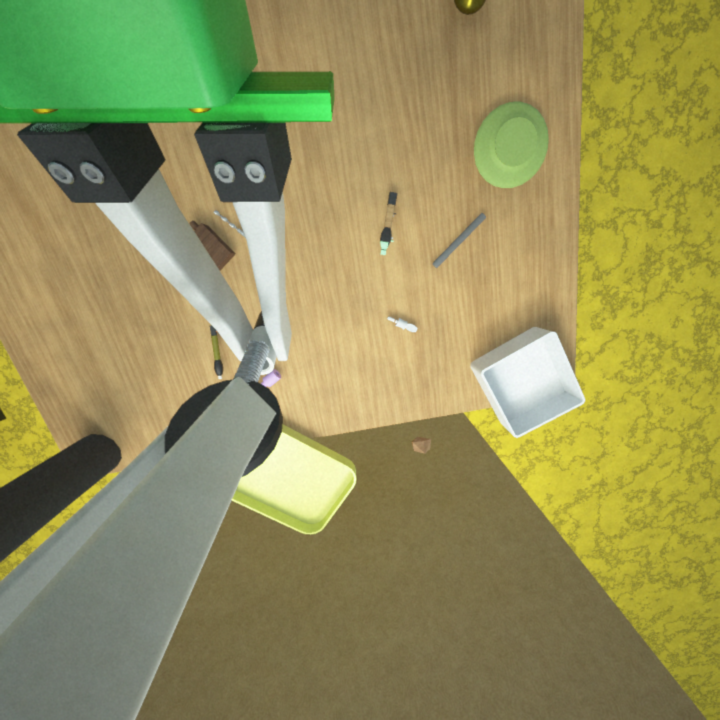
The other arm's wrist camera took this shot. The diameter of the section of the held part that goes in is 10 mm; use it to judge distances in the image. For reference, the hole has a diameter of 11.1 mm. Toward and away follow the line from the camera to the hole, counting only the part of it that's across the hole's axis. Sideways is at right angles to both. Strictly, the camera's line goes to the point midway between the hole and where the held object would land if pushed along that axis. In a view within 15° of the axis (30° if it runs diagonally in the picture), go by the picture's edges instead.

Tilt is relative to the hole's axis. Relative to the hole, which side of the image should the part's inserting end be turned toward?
Left
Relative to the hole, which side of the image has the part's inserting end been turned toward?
Right
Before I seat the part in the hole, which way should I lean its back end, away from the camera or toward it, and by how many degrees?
Toward the camera, by 4 degrees.
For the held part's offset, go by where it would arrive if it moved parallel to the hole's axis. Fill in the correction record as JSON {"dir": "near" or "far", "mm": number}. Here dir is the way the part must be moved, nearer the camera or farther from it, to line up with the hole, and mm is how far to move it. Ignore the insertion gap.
{"dir": "far", "mm": 14.6}
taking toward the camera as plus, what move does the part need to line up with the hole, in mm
-14.6 mm
